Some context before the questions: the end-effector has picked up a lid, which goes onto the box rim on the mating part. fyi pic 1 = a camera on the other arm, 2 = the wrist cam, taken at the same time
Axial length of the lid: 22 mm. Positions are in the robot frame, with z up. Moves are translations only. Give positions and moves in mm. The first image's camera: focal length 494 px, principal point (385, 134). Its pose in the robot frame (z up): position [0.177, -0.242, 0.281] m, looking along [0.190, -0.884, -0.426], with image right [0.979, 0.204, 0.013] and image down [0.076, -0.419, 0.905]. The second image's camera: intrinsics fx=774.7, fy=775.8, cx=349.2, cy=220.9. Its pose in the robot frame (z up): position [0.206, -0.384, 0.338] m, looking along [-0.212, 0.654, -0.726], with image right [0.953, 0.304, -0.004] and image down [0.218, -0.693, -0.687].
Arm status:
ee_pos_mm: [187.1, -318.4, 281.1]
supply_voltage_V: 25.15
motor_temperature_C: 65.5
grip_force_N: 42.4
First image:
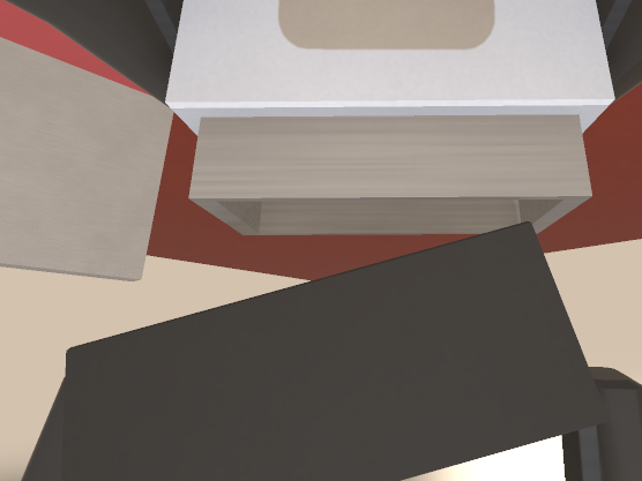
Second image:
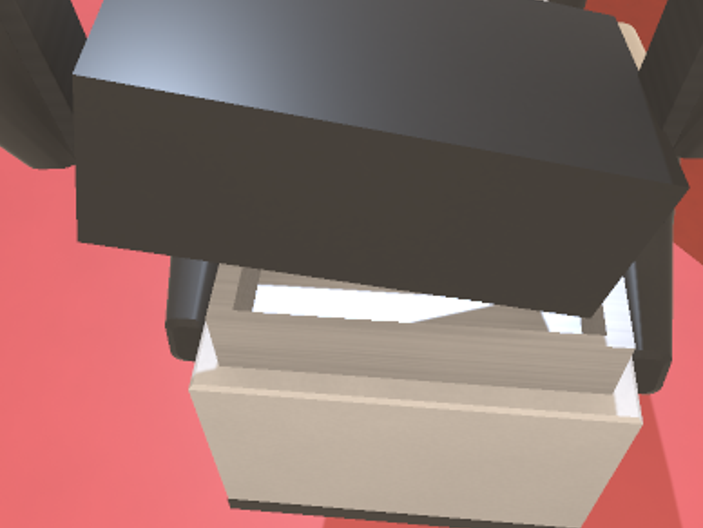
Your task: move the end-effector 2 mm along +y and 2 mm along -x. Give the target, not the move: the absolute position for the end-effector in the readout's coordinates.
[185.1, -316.4, 281.1]

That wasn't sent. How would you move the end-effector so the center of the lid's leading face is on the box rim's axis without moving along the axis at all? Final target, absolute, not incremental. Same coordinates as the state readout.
[196.2, -316.1, 281.2]
